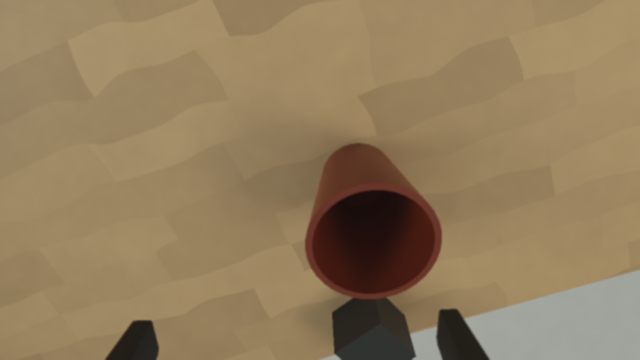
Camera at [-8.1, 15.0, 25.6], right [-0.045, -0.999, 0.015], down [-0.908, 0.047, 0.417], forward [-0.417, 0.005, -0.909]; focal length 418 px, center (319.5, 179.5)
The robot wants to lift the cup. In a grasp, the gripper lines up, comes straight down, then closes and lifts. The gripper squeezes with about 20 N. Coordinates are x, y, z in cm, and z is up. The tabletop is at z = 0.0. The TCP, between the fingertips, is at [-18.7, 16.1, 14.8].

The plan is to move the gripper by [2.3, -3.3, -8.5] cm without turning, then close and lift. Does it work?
No

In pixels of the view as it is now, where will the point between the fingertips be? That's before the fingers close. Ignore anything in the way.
[365, 166]

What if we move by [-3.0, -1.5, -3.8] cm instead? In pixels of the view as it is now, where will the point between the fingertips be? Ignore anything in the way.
[337, 315]

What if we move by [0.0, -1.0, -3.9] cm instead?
[322, 261]

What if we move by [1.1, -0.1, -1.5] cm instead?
[299, 275]

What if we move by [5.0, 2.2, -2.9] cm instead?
[228, 163]

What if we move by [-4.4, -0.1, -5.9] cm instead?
[307, 309]
